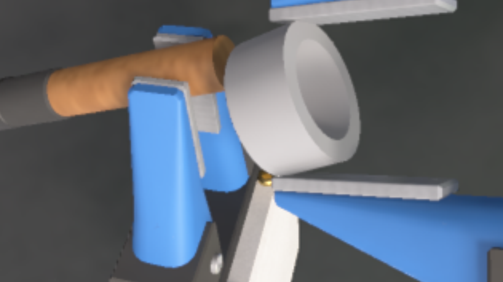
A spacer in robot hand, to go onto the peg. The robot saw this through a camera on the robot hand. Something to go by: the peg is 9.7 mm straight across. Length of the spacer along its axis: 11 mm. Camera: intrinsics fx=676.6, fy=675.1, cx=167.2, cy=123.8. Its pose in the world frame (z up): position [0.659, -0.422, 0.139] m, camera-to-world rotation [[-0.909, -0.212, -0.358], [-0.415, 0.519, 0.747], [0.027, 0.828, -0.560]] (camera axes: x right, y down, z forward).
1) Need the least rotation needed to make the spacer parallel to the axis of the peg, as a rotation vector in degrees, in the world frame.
[-6, 2, -8]
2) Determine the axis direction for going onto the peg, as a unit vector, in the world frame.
[0.52, 0.82, -0.24]
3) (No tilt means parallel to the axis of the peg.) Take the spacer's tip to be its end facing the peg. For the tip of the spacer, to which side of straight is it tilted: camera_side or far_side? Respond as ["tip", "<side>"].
["tip", "far_side"]
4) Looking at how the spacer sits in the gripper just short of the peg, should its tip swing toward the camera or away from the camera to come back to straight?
Its tip should swing 3° toward the camera.
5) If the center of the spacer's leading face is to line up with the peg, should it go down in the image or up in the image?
Up
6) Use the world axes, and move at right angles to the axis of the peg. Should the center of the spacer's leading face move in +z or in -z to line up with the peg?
-z
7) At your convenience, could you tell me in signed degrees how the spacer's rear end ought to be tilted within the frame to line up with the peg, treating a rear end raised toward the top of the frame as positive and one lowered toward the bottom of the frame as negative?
-10°
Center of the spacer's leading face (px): [265, 109]
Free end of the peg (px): [226, 62]
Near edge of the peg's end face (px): [213, 64]
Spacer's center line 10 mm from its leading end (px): [319, 90]
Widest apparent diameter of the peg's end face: 56 px
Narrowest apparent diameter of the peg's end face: 27 px
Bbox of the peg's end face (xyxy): [212, 35, 240, 90]
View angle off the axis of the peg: 62°
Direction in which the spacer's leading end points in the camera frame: [-0.75, 0.27, 0.60]
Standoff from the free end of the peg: 0.70 cm
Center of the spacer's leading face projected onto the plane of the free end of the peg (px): [228, 114]
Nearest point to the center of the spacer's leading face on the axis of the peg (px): [263, 56]
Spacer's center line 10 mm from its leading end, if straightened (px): [323, 101]
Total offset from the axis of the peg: 0.90 cm
